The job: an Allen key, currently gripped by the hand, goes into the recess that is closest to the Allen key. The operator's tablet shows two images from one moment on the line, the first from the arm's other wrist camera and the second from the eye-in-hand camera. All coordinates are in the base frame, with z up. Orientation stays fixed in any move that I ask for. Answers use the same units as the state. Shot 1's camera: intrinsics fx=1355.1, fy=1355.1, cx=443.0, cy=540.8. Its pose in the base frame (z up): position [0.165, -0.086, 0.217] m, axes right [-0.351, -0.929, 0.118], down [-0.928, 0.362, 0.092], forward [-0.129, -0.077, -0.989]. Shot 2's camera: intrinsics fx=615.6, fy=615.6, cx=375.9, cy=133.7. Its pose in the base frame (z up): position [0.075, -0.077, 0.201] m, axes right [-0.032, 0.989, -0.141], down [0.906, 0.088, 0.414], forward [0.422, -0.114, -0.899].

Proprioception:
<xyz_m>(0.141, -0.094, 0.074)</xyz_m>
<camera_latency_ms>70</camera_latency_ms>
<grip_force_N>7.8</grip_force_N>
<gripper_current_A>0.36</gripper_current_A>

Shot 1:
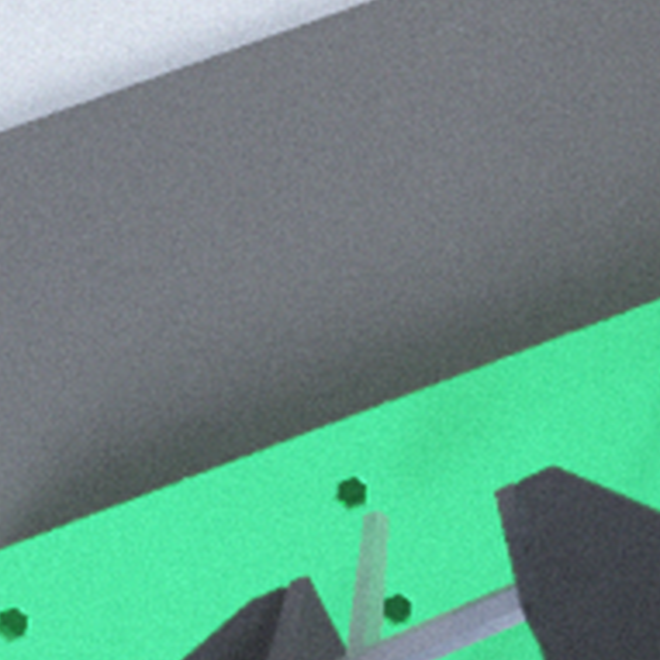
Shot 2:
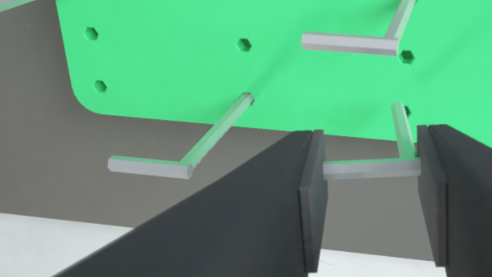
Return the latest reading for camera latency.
70 ms
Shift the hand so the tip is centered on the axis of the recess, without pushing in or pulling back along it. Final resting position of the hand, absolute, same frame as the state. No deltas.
(0.146, -0.093, 0.074)
